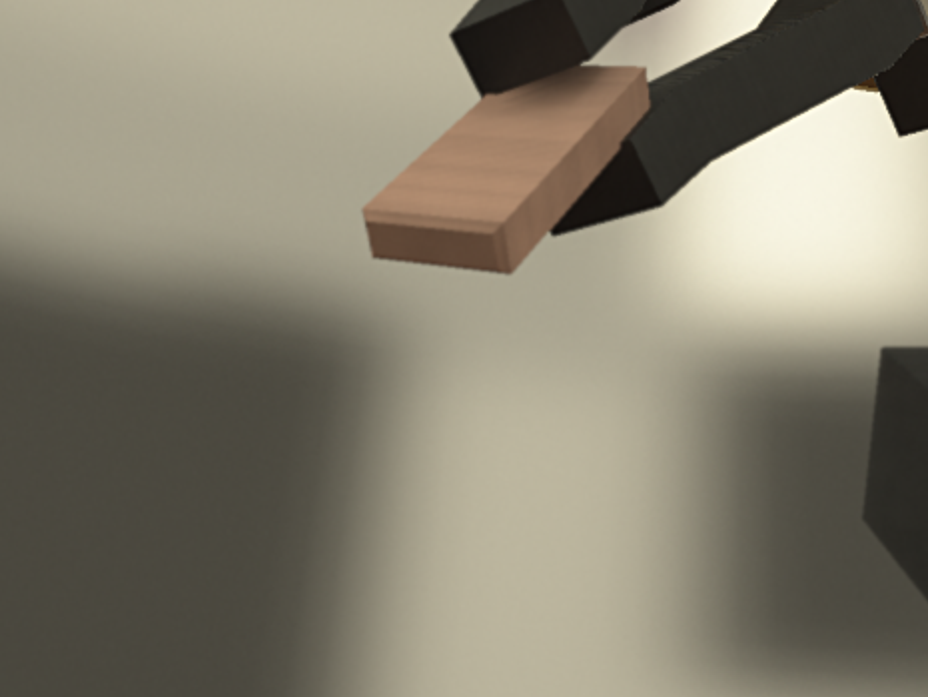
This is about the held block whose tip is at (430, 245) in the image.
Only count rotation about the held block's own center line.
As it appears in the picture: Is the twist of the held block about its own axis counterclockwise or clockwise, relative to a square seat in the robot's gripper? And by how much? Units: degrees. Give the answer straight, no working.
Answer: clockwise, 21°

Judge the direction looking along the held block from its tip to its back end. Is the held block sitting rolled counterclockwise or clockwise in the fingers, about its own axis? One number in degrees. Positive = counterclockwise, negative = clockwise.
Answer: -21

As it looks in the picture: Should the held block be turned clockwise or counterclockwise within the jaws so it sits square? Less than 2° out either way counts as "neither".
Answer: counterclockwise

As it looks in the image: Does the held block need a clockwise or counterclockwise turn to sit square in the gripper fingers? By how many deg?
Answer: counterclockwise, 21°
